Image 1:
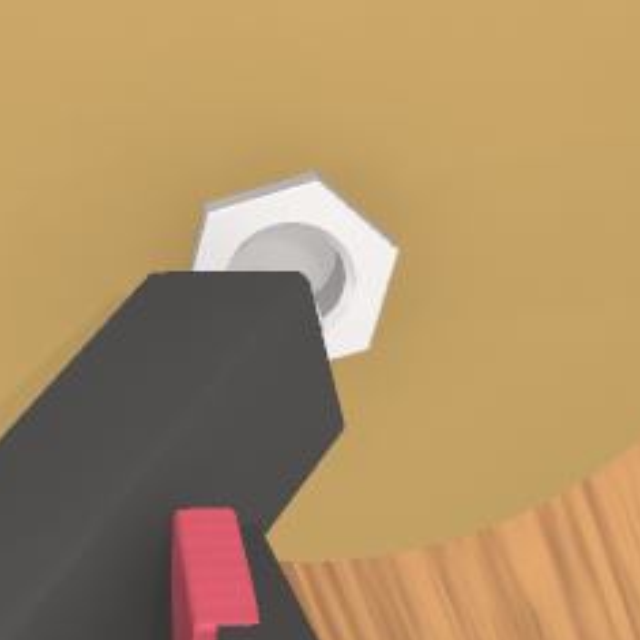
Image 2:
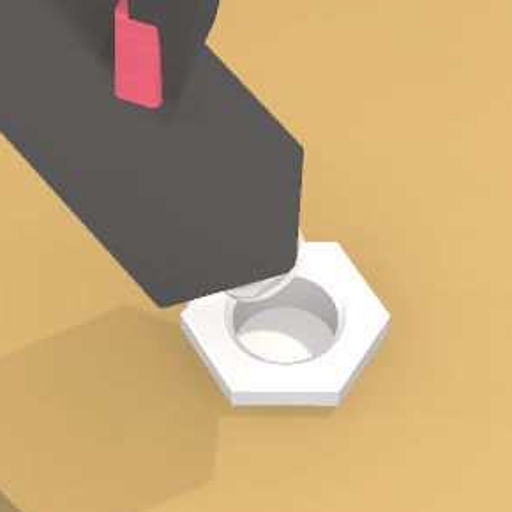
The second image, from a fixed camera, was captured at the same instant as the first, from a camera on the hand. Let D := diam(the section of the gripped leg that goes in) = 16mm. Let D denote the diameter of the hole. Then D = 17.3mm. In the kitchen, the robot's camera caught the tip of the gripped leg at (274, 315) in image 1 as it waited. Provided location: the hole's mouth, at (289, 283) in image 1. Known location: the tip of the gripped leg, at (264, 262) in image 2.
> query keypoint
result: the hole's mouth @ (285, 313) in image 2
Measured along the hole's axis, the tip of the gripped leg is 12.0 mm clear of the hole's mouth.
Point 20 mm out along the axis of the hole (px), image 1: (307, 342)
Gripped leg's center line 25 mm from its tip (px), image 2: (183, 174)
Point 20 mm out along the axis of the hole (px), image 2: (286, 241)
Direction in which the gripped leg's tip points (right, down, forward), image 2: [0.51, 0.57, 0.64]
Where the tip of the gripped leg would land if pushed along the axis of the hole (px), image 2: (264, 305)
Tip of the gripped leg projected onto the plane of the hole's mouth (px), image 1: (265, 281)
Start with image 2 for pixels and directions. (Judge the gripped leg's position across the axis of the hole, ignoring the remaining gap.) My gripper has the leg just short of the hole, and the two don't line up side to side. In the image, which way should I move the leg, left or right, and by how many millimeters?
Right, 3.5 mm
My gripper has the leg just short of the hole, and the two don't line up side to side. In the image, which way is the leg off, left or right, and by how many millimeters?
Left, 3.5 mm
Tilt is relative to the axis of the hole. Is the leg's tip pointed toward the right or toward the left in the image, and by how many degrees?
Toward the right, 29.9°
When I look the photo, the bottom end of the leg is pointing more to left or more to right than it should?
right
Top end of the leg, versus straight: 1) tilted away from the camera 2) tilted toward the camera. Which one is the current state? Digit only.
1
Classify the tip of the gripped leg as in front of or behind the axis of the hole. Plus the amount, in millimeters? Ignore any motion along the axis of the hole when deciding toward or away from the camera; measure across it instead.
1.5 mm behind
